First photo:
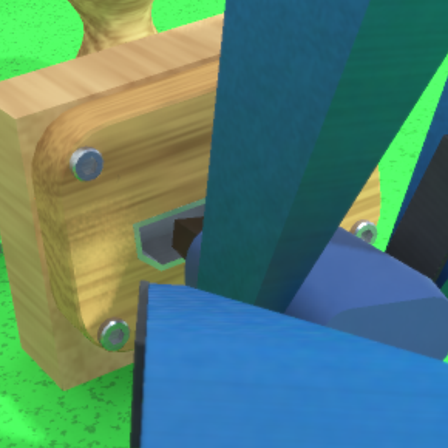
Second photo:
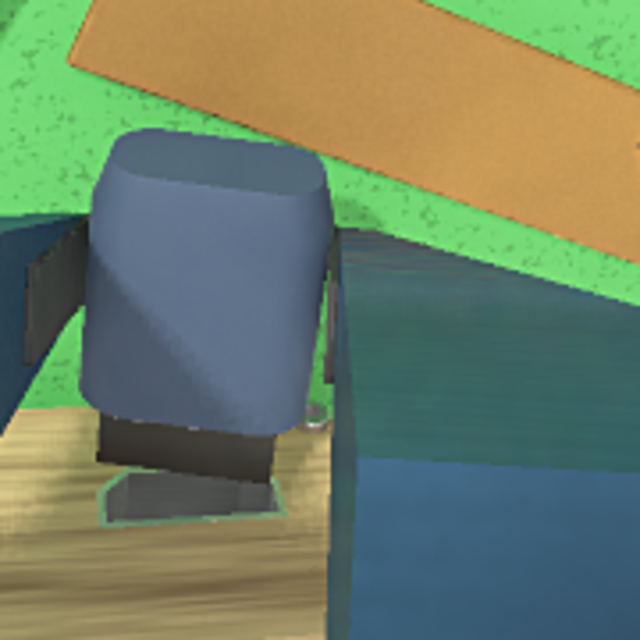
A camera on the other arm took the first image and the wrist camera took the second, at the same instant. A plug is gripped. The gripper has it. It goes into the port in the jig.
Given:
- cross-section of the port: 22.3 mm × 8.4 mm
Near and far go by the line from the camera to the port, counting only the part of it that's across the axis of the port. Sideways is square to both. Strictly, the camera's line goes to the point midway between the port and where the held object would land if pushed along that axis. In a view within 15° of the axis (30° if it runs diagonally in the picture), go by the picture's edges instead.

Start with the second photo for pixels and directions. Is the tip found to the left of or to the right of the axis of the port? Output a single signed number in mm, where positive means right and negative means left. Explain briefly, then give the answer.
Tip at [186, 453], port at [190, 493]
Gap along the axis ≈ 7.9 mm
Pushed straight in, it lands at [181, 501]
Its miss has a component of 7.5 px left
Scale that way ≈ 7.66 px/mm
Offset = 7.5 / 7.66 = 1.0 mm
Answer: -1.0
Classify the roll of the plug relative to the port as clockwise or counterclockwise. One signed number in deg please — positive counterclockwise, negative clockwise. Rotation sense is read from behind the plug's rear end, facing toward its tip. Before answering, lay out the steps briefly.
Across its tip, its midline runs from [101, 442] to [271, 464]
Matched to the port, that would run from [100, 457] to [270, 449]
So it's rolled about 14° clockwise
Answer: -14
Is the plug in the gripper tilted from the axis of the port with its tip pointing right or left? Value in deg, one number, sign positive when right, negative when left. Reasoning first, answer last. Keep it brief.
Tip at [186, 453]
30 mm back along its center line: [208, 254]
If it were straight, that would be at [207, 254]
The difference has a component of 1.6 px right
At about 8.44 px/mm, that's 1.6 / 8.44 = 0.2 mm
Its rear end leans asin(0.2 / 30) = 0° that way
Answer: 0
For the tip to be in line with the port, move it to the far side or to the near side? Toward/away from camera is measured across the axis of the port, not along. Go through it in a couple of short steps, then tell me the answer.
The second photo: tip at [186, 453], port at [190, 493]
The first photo: tip at [228, 235], port at [198, 228]
Let g be the gap along the axis, d the offset away from the second photo's camera, and s the offset to the right in the second photo
s ≈ -1.0 mm
In the second photo it looks 4.8 mm out along the axis: 0.73 g + 0.68 d = 4.8
In the first photo it looks -1.8 mm across the axis (down is positive): 0.8 d + 0.6 s = -1.8
Solving: g = 8.0 mm, d = -1.5 mm
Answer: Far side
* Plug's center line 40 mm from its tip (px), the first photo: [375, 334]
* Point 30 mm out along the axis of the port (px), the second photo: [210, 303]
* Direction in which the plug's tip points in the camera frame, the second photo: [-0.12, 0.91, 0.39]
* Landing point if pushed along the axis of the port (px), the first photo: [203, 219]
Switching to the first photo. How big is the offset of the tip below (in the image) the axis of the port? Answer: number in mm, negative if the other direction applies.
-1.8
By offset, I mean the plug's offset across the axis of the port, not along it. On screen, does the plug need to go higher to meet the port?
No
